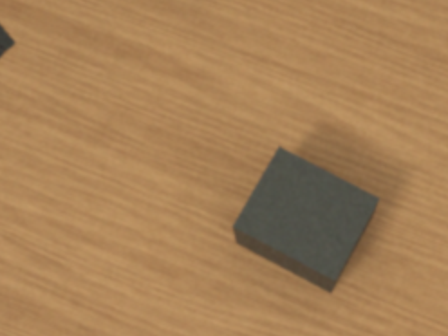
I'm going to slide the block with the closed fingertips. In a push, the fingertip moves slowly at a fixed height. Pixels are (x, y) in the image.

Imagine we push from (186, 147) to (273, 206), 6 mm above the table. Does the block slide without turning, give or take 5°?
Yes
